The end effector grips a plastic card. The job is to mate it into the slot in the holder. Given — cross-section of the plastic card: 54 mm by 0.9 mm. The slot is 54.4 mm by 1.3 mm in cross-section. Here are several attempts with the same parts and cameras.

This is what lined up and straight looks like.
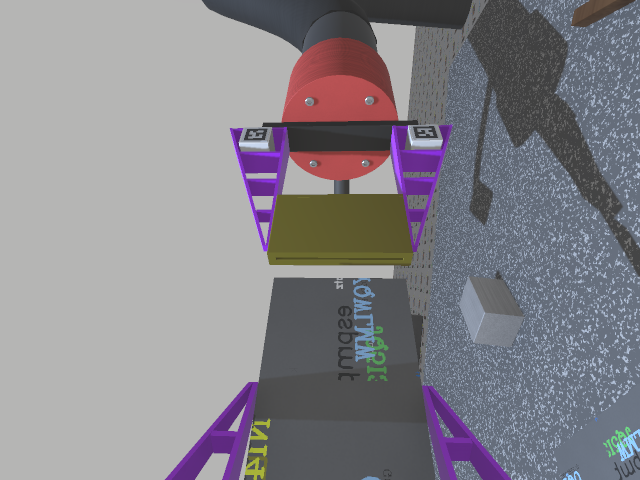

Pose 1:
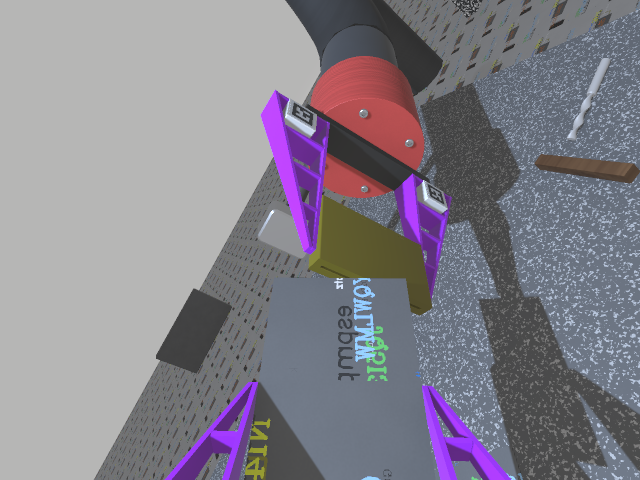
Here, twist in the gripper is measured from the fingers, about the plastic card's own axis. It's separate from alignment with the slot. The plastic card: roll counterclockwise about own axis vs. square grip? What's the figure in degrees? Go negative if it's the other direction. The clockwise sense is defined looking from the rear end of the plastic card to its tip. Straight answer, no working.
0

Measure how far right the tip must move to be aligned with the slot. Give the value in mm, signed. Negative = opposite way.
+14.4

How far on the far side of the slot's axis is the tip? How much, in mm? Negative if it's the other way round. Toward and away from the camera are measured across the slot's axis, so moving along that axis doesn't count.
-10.7

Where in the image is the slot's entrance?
(374, 289)

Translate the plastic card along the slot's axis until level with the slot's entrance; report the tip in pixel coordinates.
(339, 275)

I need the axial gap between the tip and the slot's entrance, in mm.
1.5 mm

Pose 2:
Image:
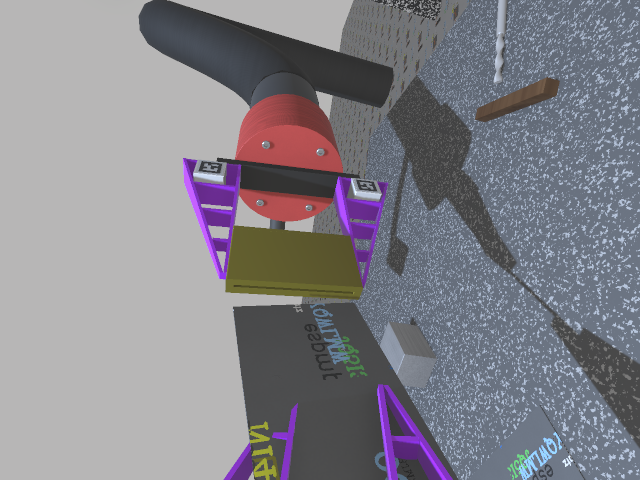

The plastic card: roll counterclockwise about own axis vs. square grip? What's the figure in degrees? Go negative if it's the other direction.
-11

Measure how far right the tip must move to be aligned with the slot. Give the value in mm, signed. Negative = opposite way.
0.0

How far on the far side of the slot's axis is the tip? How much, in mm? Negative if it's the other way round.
0.0

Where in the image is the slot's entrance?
(295, 289)

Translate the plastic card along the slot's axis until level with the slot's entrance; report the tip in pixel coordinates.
(295, 289)

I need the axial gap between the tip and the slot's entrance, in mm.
8.8 mm

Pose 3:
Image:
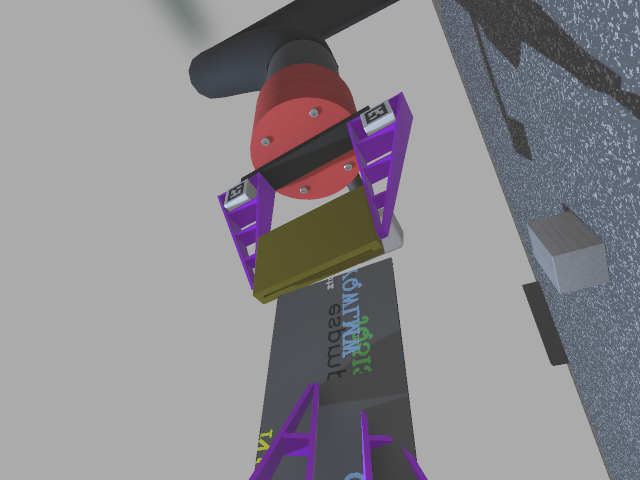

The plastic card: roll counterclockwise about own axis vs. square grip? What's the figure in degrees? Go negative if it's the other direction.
+30

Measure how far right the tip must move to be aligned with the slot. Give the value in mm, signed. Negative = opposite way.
-6.2

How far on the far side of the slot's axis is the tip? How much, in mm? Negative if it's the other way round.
-4.1

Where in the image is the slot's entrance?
(315, 274)

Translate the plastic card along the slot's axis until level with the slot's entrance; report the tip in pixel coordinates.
(329, 267)

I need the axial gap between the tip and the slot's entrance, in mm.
6.0 mm

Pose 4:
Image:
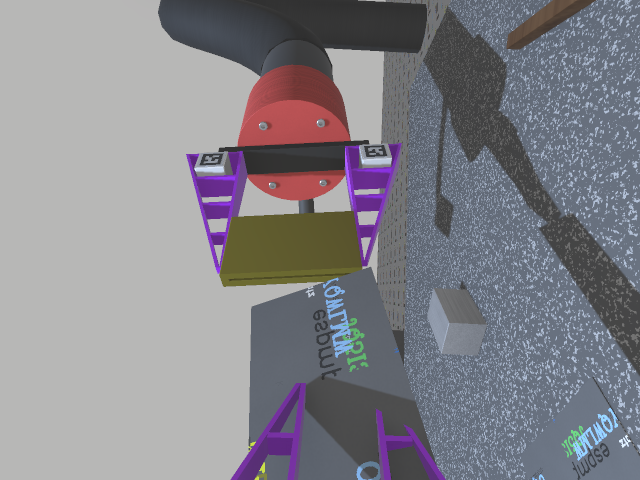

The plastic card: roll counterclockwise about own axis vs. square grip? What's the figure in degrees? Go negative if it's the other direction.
+17

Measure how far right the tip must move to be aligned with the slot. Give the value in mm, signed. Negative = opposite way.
-8.0

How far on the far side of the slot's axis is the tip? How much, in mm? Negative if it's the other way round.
-1.7

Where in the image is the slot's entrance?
(291, 277)

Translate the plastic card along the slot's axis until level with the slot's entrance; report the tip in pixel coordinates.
(309, 274)

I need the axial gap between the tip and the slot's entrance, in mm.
6.9 mm

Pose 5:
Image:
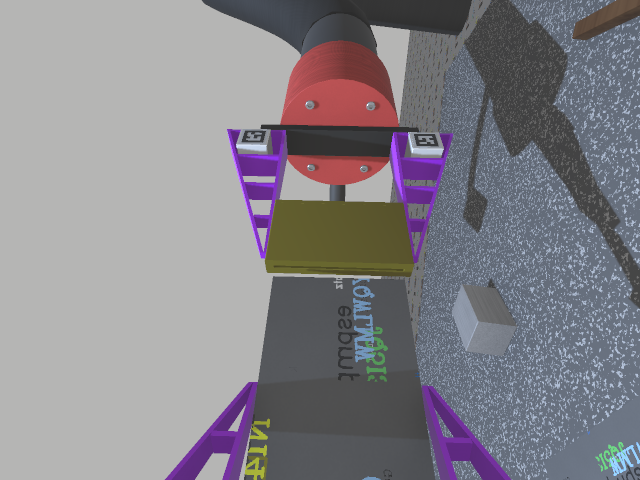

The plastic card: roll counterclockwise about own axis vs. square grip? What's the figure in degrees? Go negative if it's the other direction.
-2

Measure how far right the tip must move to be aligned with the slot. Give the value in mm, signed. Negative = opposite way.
+0.1

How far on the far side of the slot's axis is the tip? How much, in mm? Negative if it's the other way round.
0.0

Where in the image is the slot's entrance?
(338, 268)

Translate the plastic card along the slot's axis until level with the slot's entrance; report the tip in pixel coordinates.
(338, 268)

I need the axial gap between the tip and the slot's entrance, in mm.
5.0 mm

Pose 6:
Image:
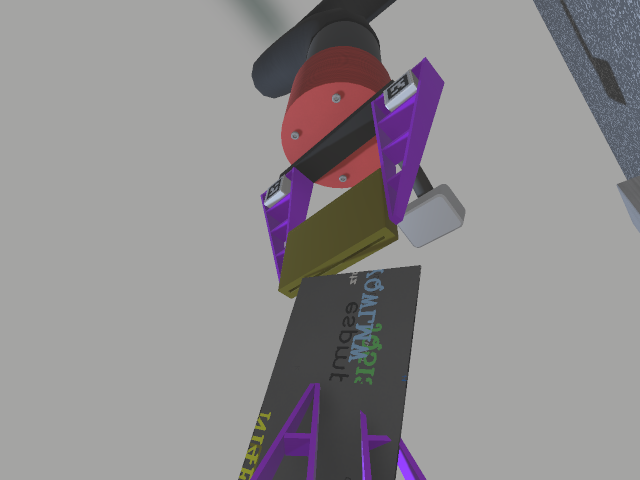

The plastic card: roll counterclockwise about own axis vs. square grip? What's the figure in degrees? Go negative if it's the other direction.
+32

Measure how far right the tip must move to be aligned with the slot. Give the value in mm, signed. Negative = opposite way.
-9.4

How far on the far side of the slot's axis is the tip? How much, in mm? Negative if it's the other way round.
-5.5

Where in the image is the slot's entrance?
(332, 267)

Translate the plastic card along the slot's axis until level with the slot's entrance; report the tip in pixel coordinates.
(355, 259)

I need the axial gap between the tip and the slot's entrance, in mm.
7.0 mm

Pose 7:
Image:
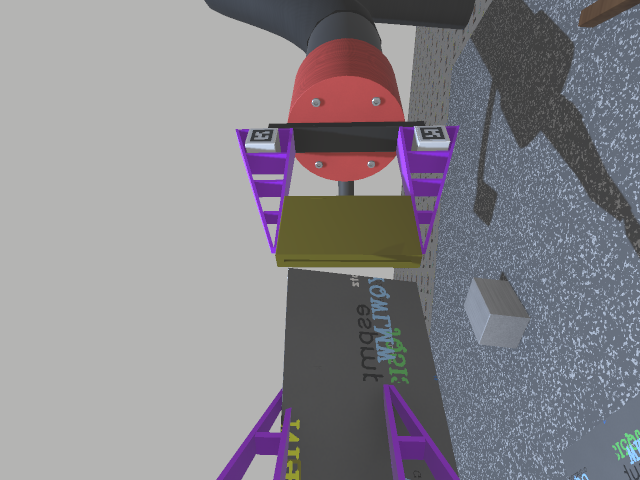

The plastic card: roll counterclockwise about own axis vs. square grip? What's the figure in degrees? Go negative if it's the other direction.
-15

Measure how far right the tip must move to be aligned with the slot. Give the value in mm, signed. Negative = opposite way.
-2.4

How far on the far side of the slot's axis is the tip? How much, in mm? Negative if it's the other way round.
-2.2

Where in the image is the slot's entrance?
(347, 261)

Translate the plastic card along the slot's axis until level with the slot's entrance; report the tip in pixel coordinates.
(353, 257)

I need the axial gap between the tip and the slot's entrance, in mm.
9.3 mm
